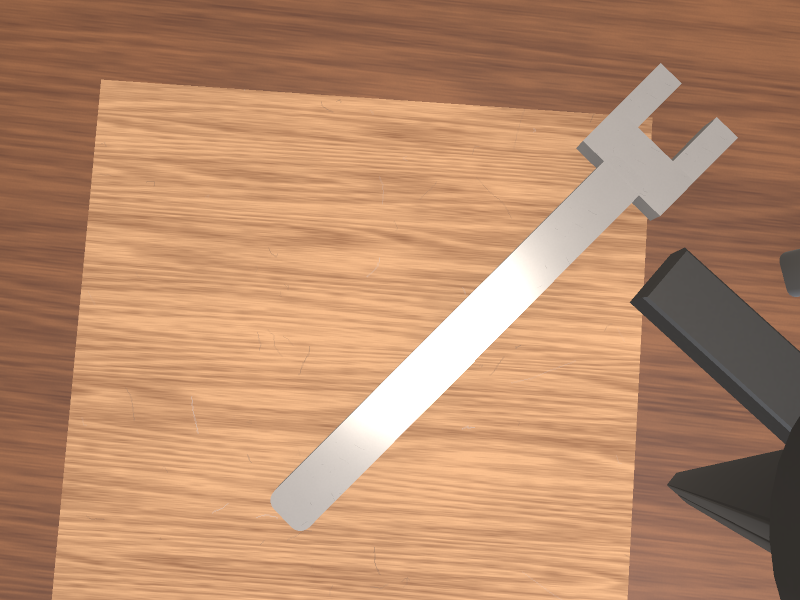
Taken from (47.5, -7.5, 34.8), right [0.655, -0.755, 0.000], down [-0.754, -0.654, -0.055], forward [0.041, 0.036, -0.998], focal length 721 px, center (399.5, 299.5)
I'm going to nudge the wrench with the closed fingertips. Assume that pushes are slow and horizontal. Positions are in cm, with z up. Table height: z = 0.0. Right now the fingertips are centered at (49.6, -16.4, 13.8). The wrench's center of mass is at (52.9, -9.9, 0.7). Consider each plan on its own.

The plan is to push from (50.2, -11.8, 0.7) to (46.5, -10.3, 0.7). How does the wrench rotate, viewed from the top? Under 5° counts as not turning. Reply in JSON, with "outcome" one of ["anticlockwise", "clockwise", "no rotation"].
{"outcome": "no rotation"}

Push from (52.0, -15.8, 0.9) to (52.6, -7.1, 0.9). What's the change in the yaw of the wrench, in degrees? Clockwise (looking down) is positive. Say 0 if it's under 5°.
12

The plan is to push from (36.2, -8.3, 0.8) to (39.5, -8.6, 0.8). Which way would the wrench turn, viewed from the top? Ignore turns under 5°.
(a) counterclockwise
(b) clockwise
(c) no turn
c

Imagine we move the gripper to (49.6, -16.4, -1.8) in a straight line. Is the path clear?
No

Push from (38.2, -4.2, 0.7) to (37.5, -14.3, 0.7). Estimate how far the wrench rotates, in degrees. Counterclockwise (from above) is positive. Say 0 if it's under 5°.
14
